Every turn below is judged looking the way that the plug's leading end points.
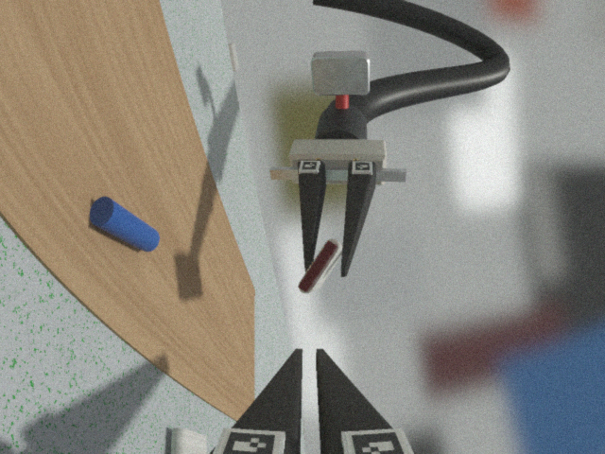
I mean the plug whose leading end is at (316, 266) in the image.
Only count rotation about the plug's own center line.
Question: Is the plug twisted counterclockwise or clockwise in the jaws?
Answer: Counterclockwise
